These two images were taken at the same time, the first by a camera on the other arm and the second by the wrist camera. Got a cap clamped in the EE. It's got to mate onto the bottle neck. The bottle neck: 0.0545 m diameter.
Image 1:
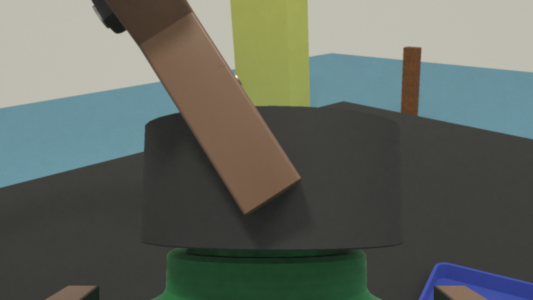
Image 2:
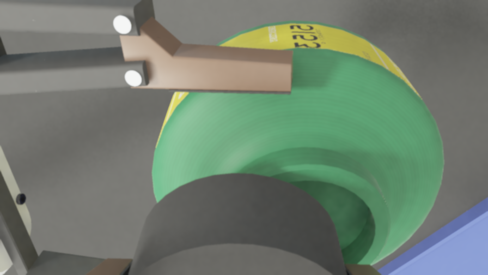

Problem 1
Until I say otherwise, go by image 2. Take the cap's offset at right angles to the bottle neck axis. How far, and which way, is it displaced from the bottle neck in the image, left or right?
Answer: 20.1 mm left

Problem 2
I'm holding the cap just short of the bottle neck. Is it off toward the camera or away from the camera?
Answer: It's off away from the camera.
